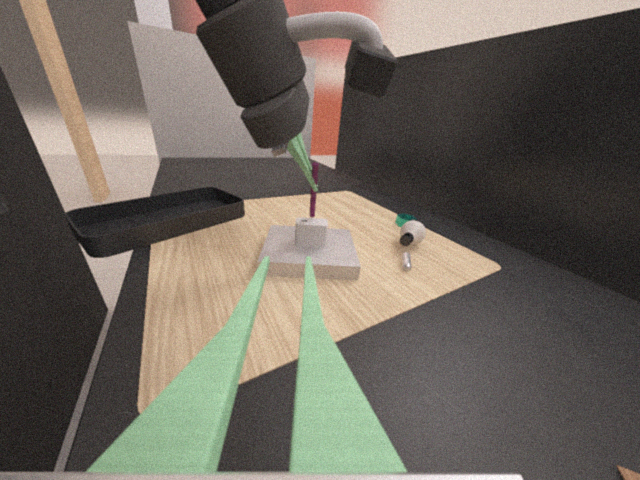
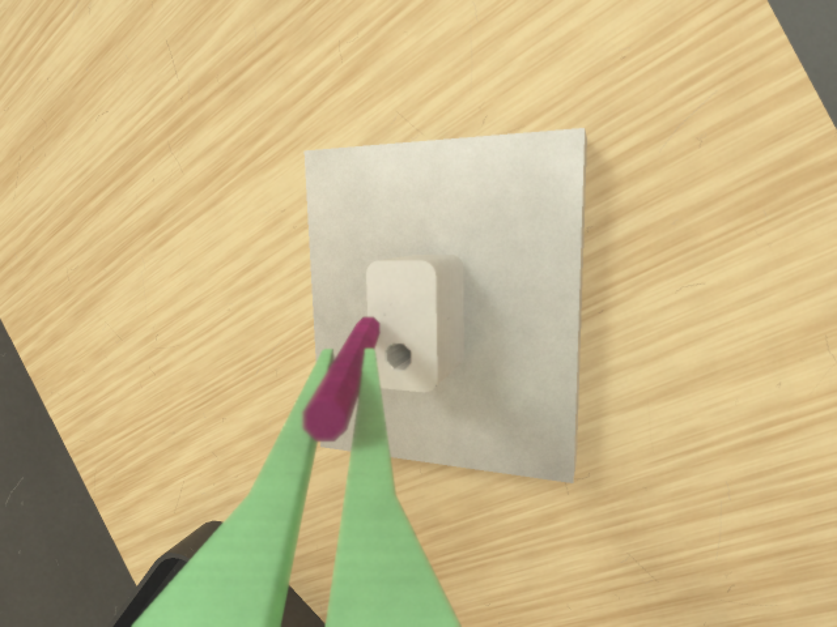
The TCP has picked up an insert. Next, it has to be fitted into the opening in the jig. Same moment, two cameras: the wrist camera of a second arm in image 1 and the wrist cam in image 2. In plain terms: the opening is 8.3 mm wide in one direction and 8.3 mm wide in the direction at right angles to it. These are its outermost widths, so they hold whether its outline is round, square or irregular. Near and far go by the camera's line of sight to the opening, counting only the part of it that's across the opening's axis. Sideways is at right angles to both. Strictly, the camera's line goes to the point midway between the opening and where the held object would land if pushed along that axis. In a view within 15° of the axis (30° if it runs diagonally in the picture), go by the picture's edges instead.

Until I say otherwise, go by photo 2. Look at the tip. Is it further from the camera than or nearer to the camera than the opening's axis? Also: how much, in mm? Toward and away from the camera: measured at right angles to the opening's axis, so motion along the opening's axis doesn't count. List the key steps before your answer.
Photo 2: tip at (368, 327), opening at (398, 356)
Photo 1: tip at (312, 215), opening at (304, 220)
Let g be the gap along the axis, d the offset away from photo 2's camera, and s the offset downward in photo 2
s ≈ -12.3 mm
In photo 2 it looks 3.0 mm out along the axis: 0.45 g + 0.89 d + 0.08 s = 3.0
In photo 1 it looks 6.8 mm out along the axis: 0.92 g + 0.35 d - 0.19 s = 6.8
Solving: g = 3.9 mm, d = 2.5 mm
So: 2.5 mm further
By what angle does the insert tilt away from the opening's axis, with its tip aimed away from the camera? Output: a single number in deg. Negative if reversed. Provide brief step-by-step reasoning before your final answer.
Tip at (368, 327)
50 mm back along its center line: (345, 375)
If it were straight, that would be at (269, 371)
The difference has a component of 57.0 px nearer to the camera
At about 3.88 px/mm, that's 57.0 / 3.88 = 14.7 mm
Its back end leans asin(14.7 / 50) = 17° that way, so its tip points further from the camera
So: +17
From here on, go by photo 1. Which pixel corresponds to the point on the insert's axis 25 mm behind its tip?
(313, 200)
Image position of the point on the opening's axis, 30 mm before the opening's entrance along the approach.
(305, 198)
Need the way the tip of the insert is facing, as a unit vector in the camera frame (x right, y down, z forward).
[-0.07, 0.67, 0.74]
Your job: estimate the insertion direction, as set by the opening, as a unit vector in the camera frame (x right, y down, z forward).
[-0.08, 0.88, 0.46]
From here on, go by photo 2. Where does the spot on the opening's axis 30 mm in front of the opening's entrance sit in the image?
(354, 384)
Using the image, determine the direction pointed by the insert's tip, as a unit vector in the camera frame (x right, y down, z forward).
[0.00, -0.18, 0.98]
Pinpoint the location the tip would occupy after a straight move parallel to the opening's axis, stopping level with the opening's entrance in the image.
(374, 325)
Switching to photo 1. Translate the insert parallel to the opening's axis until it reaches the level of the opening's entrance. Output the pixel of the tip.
(311, 218)
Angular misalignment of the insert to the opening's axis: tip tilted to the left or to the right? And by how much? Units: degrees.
1 deg right
